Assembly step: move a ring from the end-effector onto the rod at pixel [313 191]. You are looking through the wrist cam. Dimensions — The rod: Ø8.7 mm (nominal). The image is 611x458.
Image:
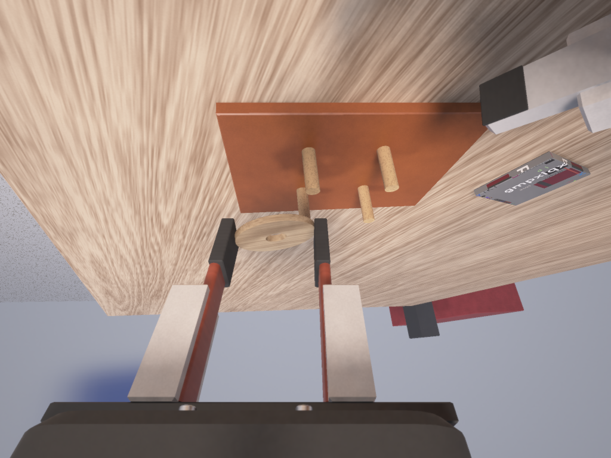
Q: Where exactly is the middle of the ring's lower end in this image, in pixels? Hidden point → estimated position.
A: x=275, y=231

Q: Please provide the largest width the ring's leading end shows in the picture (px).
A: 80 px

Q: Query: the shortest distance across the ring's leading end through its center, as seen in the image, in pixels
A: 30 px

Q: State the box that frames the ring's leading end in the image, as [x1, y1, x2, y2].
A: [234, 213, 314, 245]

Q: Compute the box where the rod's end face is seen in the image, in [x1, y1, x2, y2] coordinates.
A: [305, 187, 320, 194]

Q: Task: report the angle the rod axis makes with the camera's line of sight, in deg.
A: 61°

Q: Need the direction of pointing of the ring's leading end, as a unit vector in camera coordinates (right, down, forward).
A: [-0.18, -0.92, 0.36]

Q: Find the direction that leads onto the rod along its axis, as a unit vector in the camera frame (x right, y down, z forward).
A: [-0.09, -0.92, 0.37]

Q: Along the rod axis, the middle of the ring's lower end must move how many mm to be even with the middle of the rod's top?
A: 21.8 mm

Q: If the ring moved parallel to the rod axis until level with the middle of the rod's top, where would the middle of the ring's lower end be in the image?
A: x=273, y=197

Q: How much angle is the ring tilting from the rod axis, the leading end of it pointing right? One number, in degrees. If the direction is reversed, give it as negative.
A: -5

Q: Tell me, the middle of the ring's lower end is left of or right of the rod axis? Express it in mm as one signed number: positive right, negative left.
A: -24.1

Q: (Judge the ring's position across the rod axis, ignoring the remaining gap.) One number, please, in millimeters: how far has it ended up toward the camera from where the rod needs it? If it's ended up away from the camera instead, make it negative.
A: -3.9 mm

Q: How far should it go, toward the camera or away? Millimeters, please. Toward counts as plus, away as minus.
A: +3.9 mm
